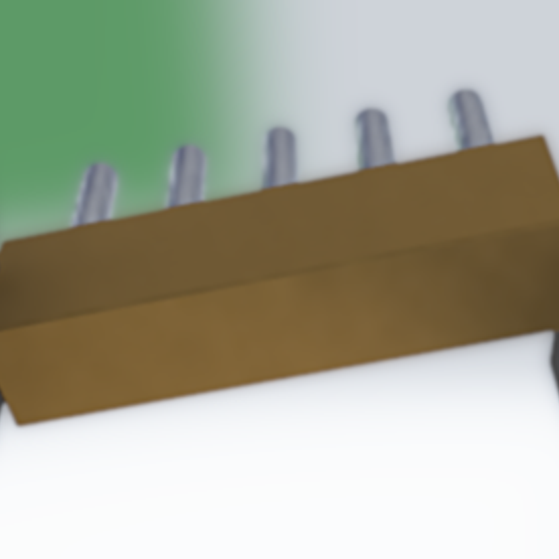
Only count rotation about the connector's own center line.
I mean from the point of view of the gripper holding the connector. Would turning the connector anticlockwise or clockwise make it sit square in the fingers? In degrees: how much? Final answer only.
Clockwise, 13 degrees
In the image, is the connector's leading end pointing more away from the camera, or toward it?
Away
